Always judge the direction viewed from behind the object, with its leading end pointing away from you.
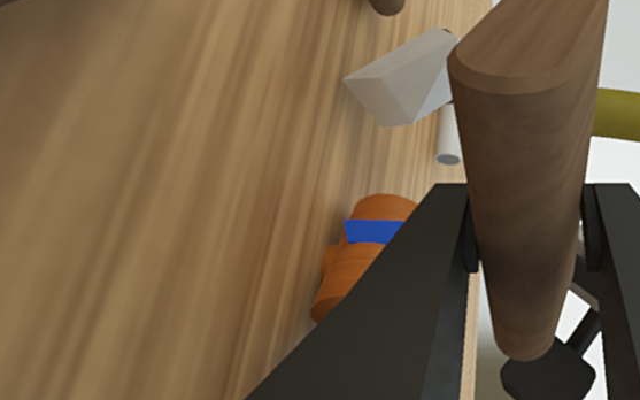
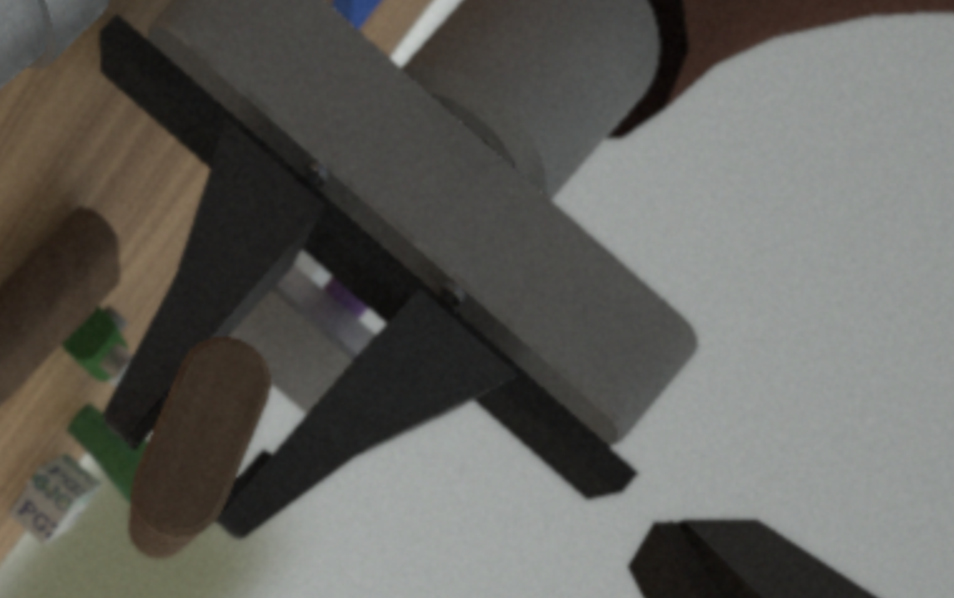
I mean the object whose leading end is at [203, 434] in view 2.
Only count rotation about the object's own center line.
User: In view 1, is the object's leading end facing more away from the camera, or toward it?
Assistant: away
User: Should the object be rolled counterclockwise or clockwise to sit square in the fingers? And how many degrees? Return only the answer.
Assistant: 18° counterclockwise
